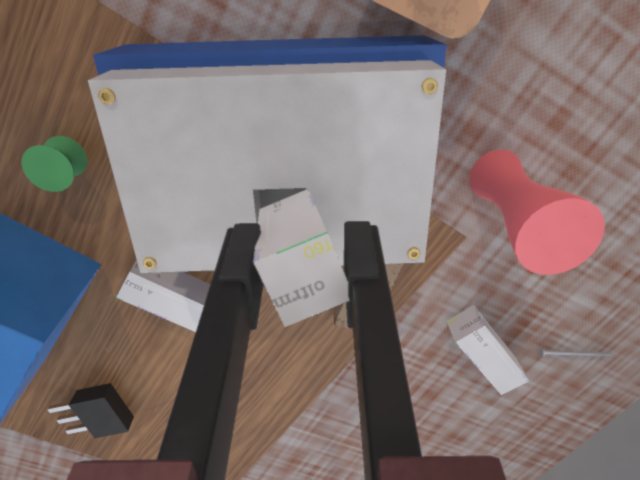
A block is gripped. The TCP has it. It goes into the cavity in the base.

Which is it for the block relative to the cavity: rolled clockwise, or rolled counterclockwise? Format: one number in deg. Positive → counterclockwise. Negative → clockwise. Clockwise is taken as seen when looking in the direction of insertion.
19.5
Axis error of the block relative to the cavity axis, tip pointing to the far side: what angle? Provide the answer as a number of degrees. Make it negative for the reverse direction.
13.4
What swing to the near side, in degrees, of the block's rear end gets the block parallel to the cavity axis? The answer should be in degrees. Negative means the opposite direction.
-13.4
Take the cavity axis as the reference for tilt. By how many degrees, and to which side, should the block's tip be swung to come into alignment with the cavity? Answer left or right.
2.9 degrees, right
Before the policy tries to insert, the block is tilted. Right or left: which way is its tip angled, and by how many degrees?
Left, 2.9 degrees
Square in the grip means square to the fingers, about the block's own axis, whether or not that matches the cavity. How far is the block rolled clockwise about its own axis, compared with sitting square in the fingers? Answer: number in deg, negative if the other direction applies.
-20.5
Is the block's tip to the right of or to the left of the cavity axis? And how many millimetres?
5.4 mm right
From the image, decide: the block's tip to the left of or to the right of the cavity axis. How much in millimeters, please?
5.4 mm right
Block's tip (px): [293, 222]
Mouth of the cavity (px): [281, 212]
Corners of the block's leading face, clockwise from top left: [259, 209], [308, 188], [327, 235], [280, 254]
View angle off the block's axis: 14.7°
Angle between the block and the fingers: 19.5°
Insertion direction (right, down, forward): [-0.03, -0.50, 0.87]
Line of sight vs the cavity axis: 26.5°
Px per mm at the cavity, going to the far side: 2.1
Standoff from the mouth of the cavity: 8.9 mm
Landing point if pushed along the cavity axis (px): [294, 212]
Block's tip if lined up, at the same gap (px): [280, 222]
